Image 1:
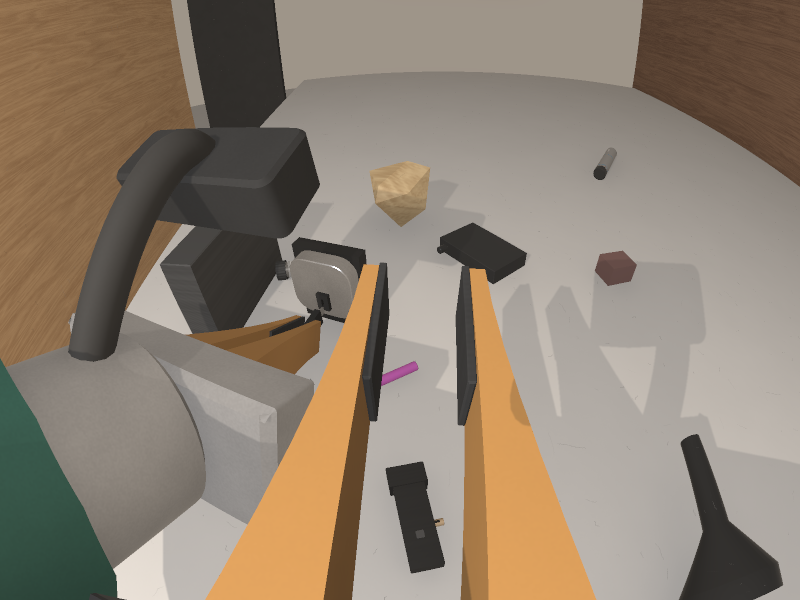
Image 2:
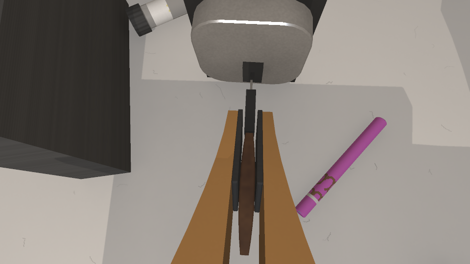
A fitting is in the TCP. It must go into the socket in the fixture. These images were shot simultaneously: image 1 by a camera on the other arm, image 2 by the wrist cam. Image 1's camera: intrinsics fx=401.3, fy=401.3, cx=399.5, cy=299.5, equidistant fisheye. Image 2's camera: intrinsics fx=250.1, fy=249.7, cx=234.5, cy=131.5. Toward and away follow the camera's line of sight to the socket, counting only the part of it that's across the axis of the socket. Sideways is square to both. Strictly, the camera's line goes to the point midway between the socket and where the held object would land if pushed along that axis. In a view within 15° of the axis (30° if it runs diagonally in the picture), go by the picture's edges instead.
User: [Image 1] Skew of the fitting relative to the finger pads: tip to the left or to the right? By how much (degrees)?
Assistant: 0°

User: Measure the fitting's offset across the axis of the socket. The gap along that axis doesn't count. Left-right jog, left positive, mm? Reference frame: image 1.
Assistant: 2.5 mm

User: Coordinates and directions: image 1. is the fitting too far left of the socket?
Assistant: no

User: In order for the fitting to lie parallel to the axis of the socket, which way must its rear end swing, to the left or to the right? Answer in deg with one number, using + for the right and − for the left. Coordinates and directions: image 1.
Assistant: -3

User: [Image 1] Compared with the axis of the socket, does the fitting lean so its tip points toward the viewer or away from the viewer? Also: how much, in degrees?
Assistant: toward, 1°

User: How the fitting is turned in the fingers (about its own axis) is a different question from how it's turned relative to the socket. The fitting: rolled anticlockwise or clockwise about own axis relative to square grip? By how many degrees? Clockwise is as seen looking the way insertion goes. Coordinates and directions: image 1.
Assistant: Hard to tell from this view: somewhere between 15° clockwise and 14° anticlockwise. A closer look or another angle would help.

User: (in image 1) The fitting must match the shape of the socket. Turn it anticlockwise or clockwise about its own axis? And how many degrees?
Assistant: Hard to tell from this view: somewhere between 5° clockwise and 24° anticlockwise. A closer look or another angle would help.

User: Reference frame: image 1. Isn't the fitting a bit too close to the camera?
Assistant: No

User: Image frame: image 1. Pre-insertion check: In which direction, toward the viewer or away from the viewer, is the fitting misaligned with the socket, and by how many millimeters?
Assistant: Away from the viewer, 3.9 mm
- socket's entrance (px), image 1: (322, 302)
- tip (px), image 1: (323, 309)
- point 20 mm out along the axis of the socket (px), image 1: (303, 327)
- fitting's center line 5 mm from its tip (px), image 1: (319, 315)
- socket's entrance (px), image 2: (252, 75)
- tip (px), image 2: (251, 81)
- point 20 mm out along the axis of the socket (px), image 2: (248, 126)
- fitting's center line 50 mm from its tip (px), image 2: (245, 217)
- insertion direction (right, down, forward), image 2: [0.09, -0.96, 0.27]
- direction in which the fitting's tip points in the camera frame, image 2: [0.05, -0.97, 0.24]
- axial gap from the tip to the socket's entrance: 0.2 mm
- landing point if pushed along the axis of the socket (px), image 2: (251, 81)
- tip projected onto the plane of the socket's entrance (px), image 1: (323, 309)
